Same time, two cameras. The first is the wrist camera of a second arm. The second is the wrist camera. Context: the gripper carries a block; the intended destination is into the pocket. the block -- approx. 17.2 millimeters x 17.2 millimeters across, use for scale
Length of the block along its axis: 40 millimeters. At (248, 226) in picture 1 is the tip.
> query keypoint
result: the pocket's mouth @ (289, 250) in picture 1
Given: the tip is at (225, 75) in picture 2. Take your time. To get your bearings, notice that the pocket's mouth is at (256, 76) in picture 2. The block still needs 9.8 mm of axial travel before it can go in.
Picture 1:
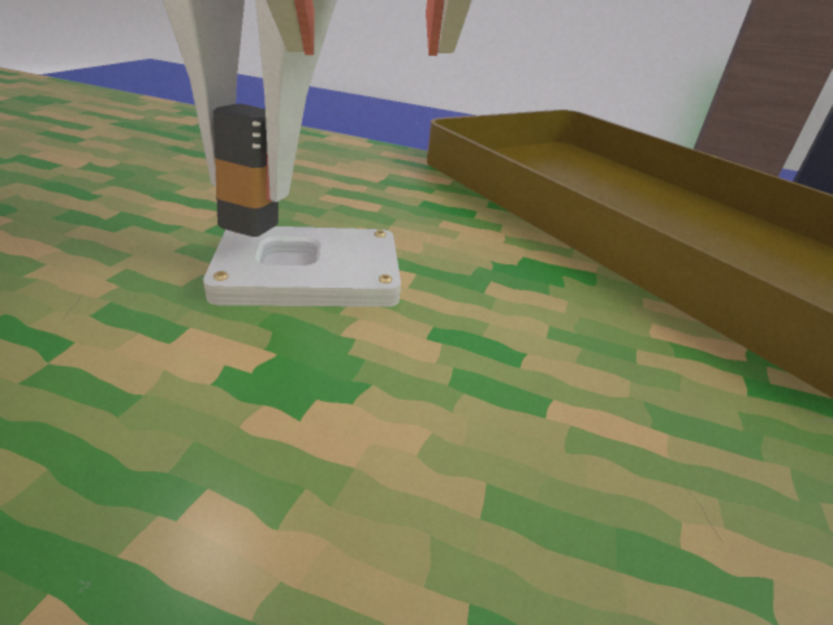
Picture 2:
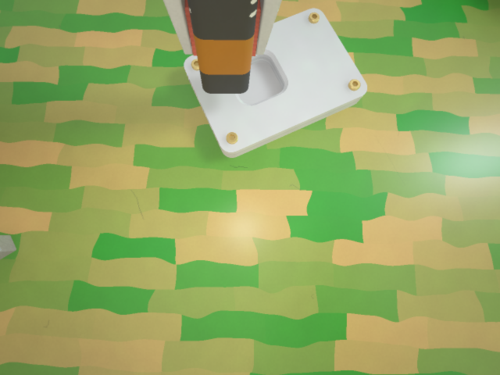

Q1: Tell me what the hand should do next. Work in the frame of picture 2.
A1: Swing the block's upper end 3.1° to the left and 4.9° toward the viewer, pivoting on its tip. Turn it 22.2° anticlockwise, as seen from its upper end. Shift the block 12.5 mm to the right and 6.1 mm away from the viewer. Then guide it straight in.
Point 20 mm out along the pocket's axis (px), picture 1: (286, 200)
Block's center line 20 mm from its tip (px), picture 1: (248, 172)
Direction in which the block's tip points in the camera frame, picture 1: [-0.16, 0.85, 0.50]
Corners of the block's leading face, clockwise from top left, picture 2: (204, 59), (244, 59), (246, 93), (205, 93)
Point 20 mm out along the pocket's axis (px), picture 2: (259, 41)
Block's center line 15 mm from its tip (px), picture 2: (224, 43)
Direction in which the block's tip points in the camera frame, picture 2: [-0.06, 0.28, 0.96]
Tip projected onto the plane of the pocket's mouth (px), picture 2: (227, 90)
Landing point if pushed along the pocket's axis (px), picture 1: (251, 250)
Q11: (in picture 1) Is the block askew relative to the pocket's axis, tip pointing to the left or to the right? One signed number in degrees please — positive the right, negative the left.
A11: -5.3
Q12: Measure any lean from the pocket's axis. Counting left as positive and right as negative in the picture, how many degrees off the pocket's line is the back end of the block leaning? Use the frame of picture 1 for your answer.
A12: -5.3°
